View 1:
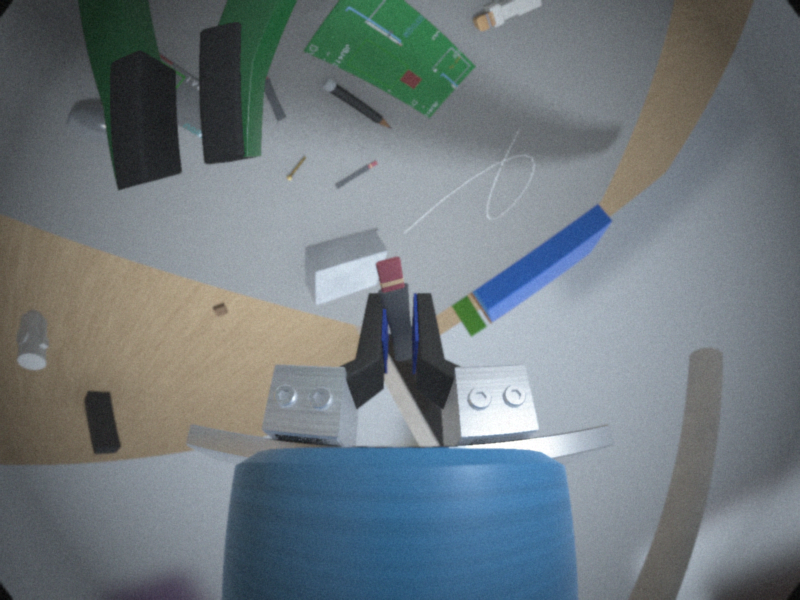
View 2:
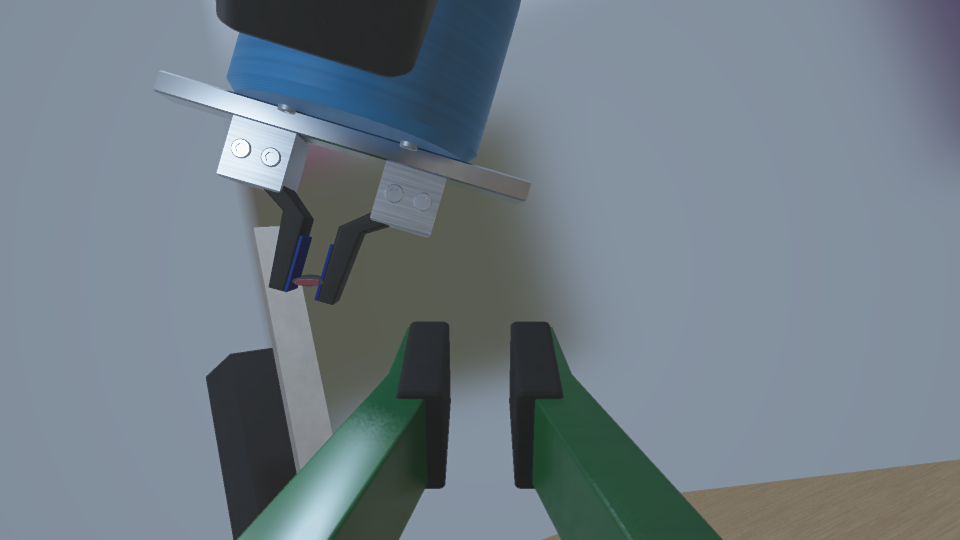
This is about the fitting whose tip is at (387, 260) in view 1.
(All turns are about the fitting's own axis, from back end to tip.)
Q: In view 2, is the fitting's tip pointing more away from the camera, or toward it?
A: toward
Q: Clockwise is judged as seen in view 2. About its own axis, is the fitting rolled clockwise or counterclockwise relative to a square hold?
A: counterclockwise
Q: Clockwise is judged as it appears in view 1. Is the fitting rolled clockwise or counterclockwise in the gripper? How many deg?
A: 14° counterclockwise
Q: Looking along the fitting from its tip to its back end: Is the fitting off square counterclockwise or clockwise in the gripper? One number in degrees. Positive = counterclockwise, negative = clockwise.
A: 14
